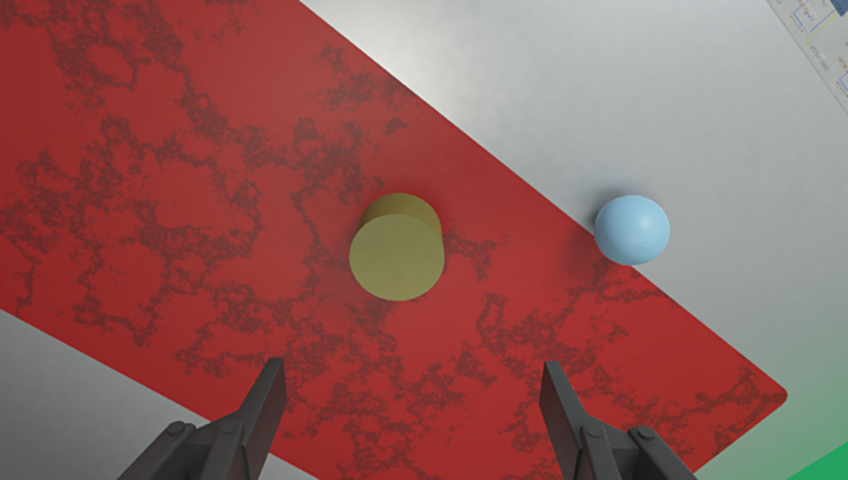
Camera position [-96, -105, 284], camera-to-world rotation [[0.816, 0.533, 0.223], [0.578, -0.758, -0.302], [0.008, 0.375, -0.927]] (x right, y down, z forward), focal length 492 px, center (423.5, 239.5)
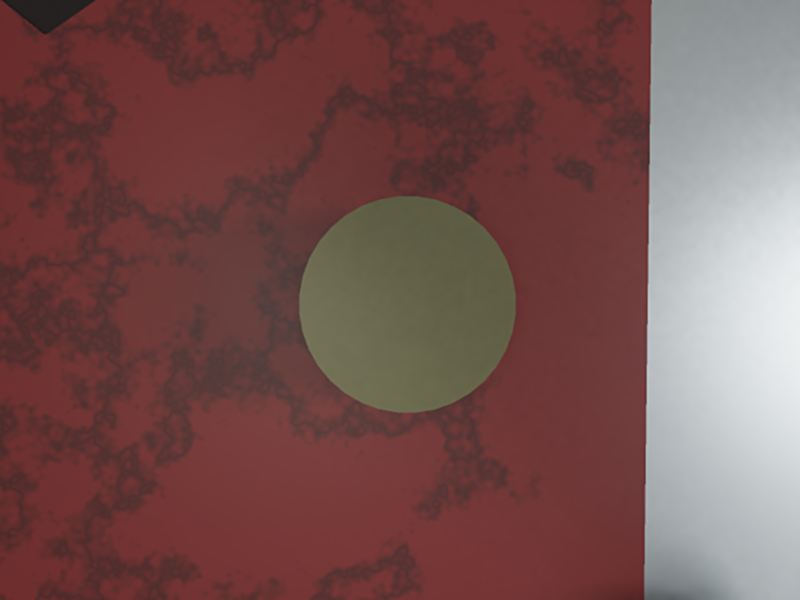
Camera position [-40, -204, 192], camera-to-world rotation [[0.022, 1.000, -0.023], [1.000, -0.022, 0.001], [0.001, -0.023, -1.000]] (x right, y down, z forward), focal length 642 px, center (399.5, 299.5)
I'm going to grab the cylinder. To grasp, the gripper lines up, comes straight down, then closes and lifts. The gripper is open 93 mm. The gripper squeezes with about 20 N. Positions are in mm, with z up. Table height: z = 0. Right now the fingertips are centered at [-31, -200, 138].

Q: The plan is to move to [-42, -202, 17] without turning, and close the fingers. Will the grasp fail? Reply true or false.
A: false
